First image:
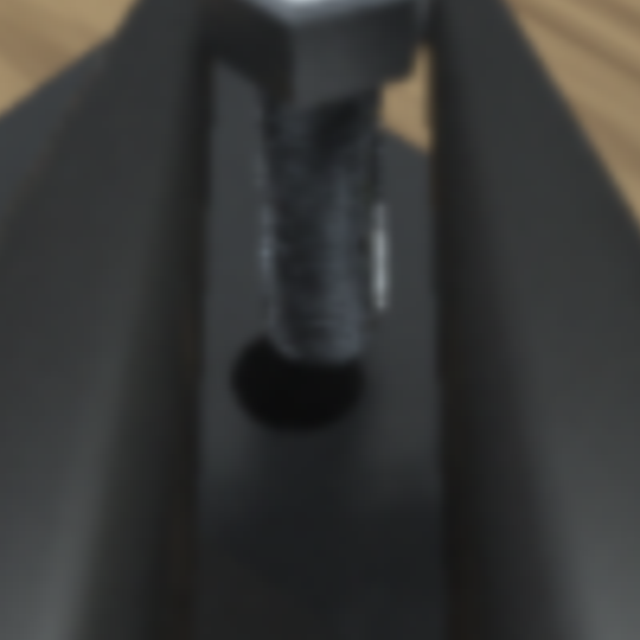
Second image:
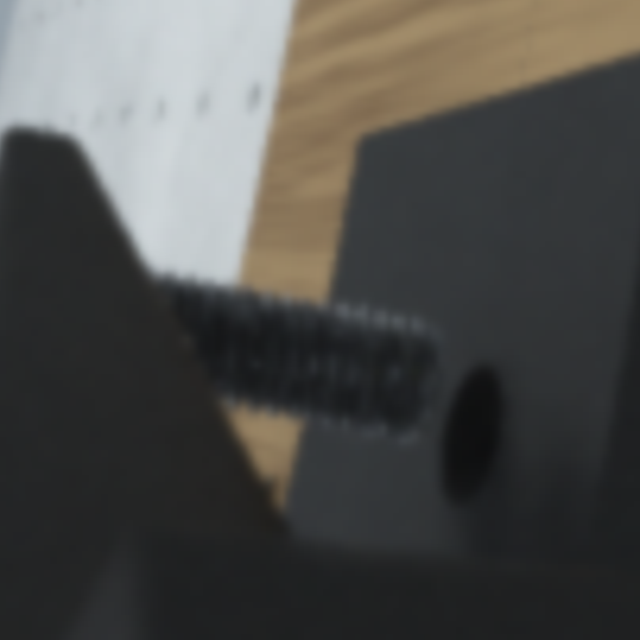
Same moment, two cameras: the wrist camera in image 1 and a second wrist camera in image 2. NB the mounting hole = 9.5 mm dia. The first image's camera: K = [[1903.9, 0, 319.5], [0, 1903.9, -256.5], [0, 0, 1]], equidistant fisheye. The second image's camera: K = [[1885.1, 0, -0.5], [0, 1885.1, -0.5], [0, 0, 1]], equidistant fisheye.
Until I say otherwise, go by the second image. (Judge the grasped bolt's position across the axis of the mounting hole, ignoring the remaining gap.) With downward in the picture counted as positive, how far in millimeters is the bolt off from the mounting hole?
-2.7 mm
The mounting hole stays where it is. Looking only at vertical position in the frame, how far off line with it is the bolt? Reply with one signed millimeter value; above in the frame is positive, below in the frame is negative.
+2.7 mm
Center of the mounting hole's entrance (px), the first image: (297, 378)
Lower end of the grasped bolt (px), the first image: (322, 322)
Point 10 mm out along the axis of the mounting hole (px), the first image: (295, 292)
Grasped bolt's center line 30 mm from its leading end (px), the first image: (318, 17)
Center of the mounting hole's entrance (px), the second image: (469, 435)
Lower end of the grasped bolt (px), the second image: (420, 383)
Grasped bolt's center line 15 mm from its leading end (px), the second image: (198, 339)
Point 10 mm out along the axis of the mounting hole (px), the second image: (326, 406)
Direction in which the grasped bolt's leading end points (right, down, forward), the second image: [0.97, 0.23, 0.11]
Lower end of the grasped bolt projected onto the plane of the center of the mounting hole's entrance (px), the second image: (478, 394)
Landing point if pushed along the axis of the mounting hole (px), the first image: (322, 357)
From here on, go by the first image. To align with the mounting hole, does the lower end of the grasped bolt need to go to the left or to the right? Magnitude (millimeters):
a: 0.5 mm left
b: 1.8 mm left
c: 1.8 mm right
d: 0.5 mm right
b
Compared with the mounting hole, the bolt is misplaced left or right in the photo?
Right
